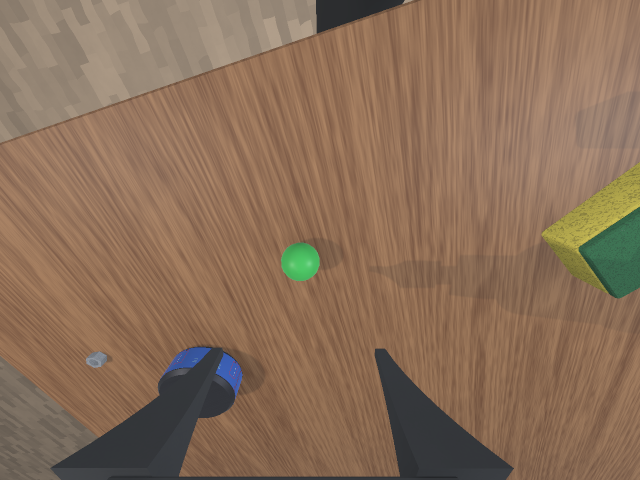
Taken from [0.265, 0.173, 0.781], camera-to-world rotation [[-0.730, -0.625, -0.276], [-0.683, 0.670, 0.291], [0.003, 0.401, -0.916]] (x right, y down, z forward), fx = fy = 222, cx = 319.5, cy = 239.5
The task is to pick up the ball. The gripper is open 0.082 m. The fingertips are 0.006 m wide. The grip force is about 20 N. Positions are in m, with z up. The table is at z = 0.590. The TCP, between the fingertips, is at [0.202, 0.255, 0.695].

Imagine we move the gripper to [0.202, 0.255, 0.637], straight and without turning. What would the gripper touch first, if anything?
Nothing

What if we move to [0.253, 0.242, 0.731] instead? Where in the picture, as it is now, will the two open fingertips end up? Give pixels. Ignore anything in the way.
[64, 346] and [326, 347]

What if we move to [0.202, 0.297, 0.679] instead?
[198, 361] and [322, 362]

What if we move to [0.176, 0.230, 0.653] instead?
[298, 299] and [412, 299]

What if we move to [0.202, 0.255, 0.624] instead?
[256, 277] and [355, 278]
